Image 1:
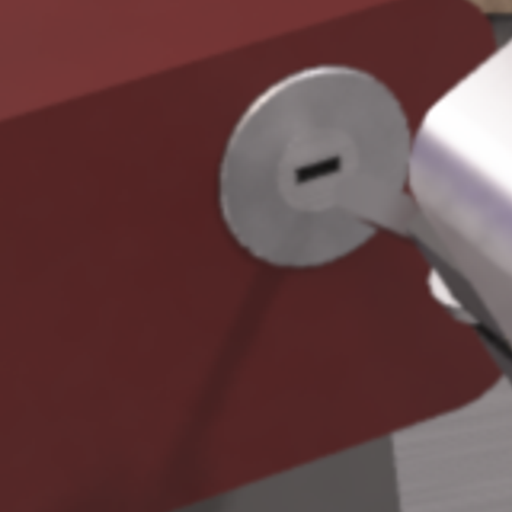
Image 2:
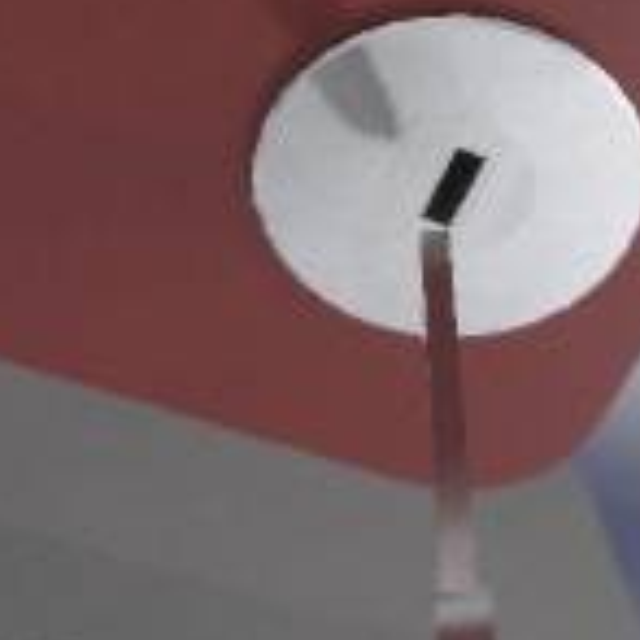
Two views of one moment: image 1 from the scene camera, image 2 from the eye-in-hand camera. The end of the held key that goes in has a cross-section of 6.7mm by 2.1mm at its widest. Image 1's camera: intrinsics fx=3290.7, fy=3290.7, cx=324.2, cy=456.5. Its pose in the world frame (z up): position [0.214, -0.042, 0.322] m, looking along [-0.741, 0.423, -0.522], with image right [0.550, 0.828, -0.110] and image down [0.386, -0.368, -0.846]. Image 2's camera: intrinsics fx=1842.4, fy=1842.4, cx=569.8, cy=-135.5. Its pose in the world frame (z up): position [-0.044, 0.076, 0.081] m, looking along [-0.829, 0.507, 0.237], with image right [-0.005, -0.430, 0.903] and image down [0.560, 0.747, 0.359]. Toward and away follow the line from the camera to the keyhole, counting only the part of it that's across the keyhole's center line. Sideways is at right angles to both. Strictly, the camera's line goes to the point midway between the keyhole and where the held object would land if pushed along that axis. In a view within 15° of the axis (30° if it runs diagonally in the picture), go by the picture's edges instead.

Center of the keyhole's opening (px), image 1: (318,169)
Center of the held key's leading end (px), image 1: (343,186)
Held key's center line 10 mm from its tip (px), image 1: (380,203)
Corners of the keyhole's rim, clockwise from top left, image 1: (294,169), (339,154), (341,170), (296,184)
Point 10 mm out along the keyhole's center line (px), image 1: (349,195)
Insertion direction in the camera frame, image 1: [-0.44, -0.43, 0.79]
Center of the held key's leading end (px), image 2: (434,240)
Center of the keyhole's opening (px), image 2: (453,187)
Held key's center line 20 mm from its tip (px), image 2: (450,471)
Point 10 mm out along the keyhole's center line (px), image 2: (452,275)
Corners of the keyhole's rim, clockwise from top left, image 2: (457,146), (487,157), (449,227), (419,217)
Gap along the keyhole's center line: 5.2 mm
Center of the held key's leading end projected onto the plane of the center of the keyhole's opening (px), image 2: (435,195)
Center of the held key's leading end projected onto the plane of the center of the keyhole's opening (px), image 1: (326,173)
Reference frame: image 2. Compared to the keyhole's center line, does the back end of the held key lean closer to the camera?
No
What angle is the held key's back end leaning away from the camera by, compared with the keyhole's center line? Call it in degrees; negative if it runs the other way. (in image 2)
8
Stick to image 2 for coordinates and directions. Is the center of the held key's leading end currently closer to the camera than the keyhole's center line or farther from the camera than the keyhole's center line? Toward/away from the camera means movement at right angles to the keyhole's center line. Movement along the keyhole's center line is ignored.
Farther
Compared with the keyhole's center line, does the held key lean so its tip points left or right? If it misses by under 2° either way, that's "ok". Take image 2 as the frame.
Left
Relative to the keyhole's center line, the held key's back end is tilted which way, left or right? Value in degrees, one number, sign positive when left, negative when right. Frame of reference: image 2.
-4
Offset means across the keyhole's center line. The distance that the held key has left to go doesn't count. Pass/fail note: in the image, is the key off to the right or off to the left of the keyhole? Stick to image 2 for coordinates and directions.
Off to the left
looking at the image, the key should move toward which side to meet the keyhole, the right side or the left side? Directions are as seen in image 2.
the right side
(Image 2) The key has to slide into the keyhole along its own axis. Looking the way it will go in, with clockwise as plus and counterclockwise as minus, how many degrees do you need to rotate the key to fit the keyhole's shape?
+25°
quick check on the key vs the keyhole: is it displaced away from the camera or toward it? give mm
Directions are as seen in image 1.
away from the camera, 1.5 mm
